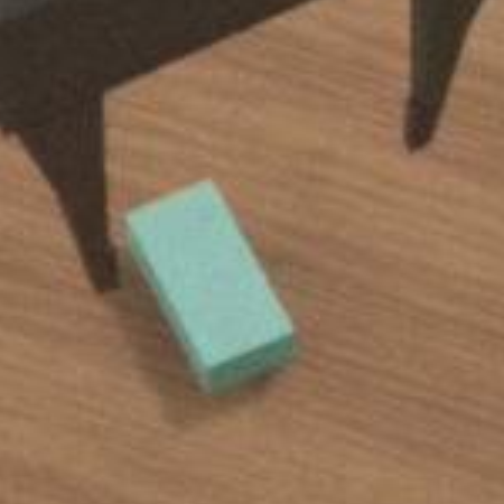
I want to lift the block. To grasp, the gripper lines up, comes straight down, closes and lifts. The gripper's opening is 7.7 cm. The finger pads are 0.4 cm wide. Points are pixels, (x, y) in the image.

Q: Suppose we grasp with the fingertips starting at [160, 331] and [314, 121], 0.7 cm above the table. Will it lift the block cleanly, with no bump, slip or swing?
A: Yes.
